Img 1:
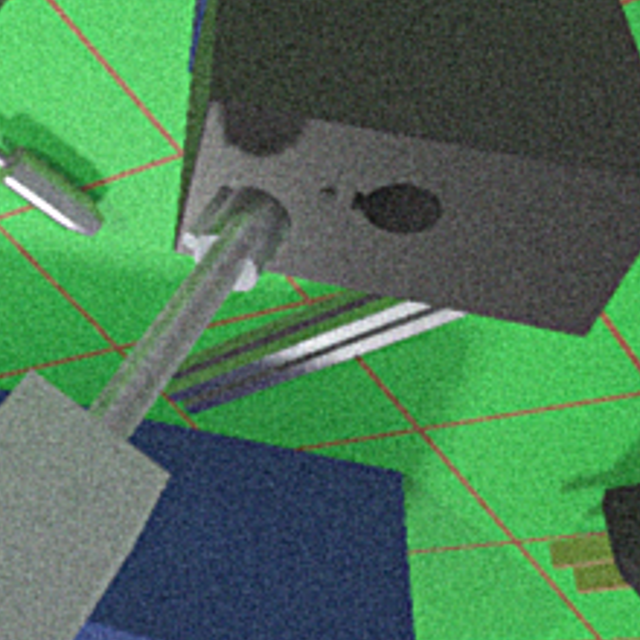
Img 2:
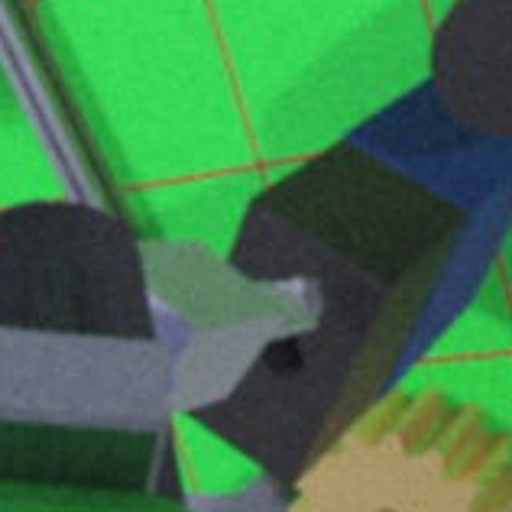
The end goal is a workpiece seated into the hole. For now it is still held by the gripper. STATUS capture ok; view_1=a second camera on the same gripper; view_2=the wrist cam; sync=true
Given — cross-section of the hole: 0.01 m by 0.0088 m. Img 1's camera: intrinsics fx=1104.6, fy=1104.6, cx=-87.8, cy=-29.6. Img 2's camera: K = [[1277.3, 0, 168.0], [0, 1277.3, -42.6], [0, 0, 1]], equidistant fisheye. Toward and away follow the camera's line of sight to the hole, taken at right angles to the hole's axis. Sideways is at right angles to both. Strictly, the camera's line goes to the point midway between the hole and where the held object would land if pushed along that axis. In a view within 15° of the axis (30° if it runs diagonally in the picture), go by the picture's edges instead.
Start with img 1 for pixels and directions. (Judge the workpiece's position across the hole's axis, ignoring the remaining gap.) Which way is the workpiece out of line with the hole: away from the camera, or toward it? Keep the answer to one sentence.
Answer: It is out of line toward the camera.

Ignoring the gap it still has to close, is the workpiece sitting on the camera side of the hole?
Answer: Yes

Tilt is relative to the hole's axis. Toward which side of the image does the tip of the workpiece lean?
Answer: Right

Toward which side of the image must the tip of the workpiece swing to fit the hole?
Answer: Left

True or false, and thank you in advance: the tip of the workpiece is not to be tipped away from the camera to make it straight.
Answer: True

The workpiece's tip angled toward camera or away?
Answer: away

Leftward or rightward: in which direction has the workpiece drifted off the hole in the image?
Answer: Leftward

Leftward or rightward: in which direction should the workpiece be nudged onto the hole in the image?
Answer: Rightward
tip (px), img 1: [260, 212]
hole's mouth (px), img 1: [401, 209]
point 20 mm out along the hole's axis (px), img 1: [416, 355]
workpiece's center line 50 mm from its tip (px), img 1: [13, 556]
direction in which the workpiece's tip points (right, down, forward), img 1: [0.63, -0.48, 0.61]
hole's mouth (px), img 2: [282, 356]
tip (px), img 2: [300, 302]
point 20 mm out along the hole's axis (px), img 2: [220, 408]
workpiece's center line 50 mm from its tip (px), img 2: [179, 324]
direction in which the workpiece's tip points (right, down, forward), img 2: [0.41, 0.19, 0.89]
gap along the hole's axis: 0.54 cm
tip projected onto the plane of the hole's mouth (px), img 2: [316, 289]
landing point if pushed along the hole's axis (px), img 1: [261, 178]
